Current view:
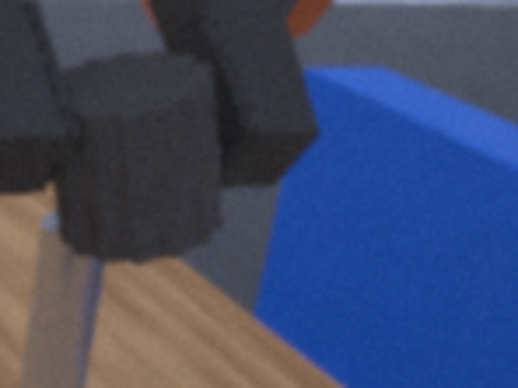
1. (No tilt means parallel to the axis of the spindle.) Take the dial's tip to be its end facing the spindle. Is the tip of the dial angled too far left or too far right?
Too far right
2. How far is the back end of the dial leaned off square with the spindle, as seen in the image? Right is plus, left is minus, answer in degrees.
-14°
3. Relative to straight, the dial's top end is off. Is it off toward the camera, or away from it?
toward
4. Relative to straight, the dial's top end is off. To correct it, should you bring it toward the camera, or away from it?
away
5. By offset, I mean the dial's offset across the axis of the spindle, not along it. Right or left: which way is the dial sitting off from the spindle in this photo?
right
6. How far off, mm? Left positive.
-7.7 mm
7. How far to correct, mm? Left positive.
7.7 mm
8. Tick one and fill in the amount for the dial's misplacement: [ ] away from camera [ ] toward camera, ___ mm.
Toward camera, 10.5 mm
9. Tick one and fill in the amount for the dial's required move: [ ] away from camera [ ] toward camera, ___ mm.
Away from camera, 10.5 mm
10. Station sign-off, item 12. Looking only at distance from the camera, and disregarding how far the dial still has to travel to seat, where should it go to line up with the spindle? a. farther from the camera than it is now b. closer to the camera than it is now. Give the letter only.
a
